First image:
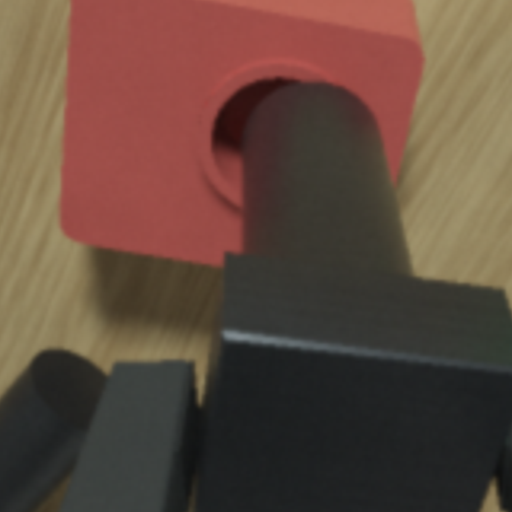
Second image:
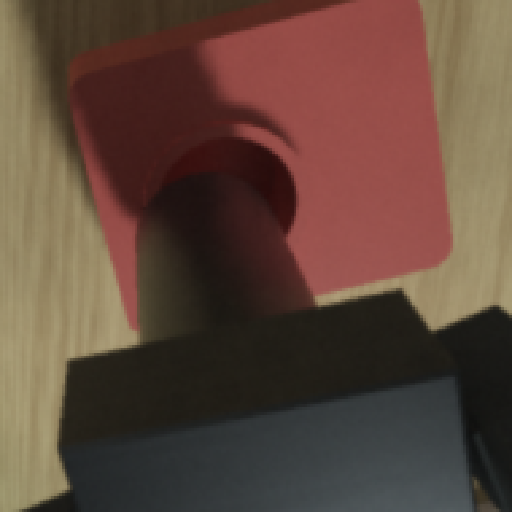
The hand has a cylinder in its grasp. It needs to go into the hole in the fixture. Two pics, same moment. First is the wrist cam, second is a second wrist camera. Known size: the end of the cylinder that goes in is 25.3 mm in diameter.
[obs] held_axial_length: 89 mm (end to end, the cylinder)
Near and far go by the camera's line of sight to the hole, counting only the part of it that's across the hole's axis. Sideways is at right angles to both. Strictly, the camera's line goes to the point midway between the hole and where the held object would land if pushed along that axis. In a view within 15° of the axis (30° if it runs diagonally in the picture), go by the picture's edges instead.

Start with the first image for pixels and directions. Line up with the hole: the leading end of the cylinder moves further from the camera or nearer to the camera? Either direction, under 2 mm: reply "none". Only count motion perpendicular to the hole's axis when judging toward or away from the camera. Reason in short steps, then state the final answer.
The first image: leading end at (312, 148), hole at (280, 144)
The second image: leading end at (206, 241), hole at (226, 206)
Let g be the gap along the axis, d the offset away from the first image's camera, and s the offset to the right in the first image
s ≈ 5.8 mm
In the first image it looks 0.3 mm out along the axis: 0.41 g + 0.91 d - 0.03 s = 0.3
In the second image it looks 3.6 mm out along the axis: 0.32 g - 0.93 d - 0.16 s = 3.6
Solving: g = 6.8 mm, d = -2.5 mm
Answer: Further

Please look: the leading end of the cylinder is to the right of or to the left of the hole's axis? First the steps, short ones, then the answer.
Leading end at (312, 148), hole at (280, 144)
Gap along the axis ≈ 6.7 mm
Pushed straight in, it lands at (312, 133)
Its miss has a component of 31.5 px to the right
Scale that way ≈ 5.42 px/mm
Offset = 31.5 / 5.42 = 5.8 mm
Answer: Right

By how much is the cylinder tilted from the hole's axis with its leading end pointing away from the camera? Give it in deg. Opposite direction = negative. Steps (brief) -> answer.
If it were straight, the cylinder would be seen about 24° from end-on
It's seen about 25° from end-on
Its tail end leans 25 - 24 = 1° further from the camera, so its leading end points nearer to the camera
Answer: -1
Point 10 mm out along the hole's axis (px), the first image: (278, 167)
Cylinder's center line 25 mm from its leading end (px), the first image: (319, 213)
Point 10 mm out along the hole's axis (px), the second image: (236, 222)
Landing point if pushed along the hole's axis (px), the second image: (201, 229)

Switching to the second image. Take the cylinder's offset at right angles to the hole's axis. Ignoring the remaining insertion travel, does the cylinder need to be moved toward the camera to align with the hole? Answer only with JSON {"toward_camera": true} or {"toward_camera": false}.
{"toward_camera": true}
